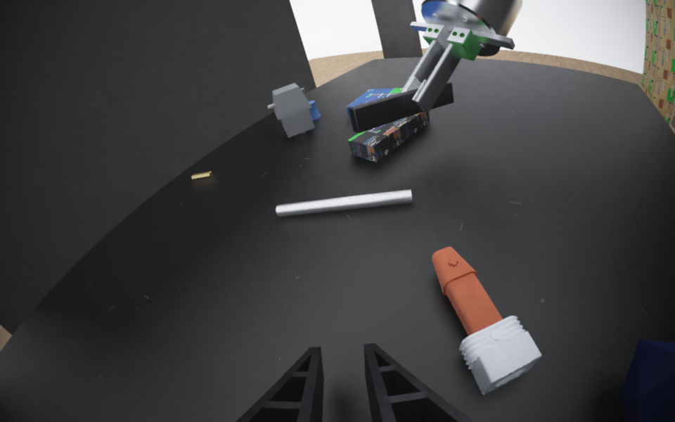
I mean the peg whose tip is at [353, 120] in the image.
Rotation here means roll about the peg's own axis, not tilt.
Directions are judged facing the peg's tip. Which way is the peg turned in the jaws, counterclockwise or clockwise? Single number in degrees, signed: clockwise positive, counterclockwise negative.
-11
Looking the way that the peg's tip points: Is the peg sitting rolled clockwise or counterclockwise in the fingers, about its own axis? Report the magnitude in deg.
11° clockwise
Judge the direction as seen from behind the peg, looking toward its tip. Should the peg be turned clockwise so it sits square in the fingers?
No
